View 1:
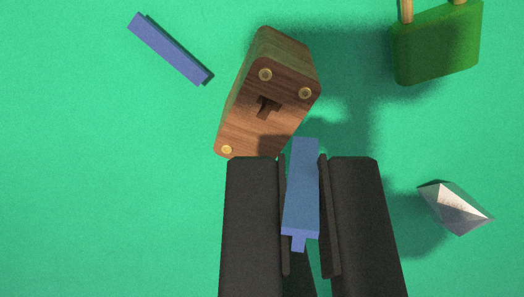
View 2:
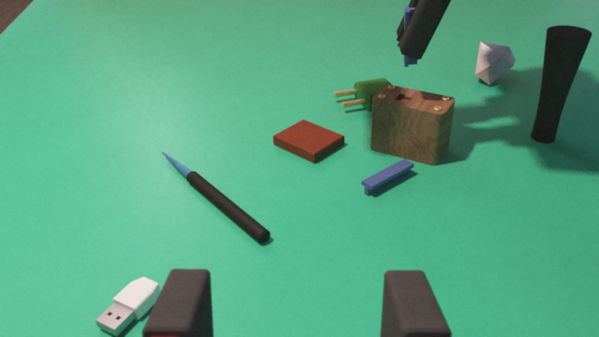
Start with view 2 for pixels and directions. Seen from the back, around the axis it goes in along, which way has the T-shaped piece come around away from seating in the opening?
Counterclockwise

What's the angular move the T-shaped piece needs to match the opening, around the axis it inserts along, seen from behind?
25.8 degrees clockwise

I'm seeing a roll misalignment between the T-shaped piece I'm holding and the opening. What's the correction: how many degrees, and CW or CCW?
25.8° CW

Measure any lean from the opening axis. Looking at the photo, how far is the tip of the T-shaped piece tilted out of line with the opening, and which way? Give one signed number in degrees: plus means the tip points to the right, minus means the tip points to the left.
2.9°

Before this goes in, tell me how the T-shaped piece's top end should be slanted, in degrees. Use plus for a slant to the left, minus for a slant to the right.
-2.9°

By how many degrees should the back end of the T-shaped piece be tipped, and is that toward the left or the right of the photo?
2.9°, toward the right.

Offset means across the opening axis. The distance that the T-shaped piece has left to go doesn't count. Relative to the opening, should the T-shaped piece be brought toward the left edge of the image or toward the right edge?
It should be brought toward the left edge.

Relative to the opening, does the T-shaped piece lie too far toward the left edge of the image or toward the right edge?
It lies too far toward the right edge.

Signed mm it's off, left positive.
-2 mm

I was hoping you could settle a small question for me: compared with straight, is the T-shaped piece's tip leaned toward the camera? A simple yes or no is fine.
No

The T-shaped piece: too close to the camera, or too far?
Too far

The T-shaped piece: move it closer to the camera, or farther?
Closer
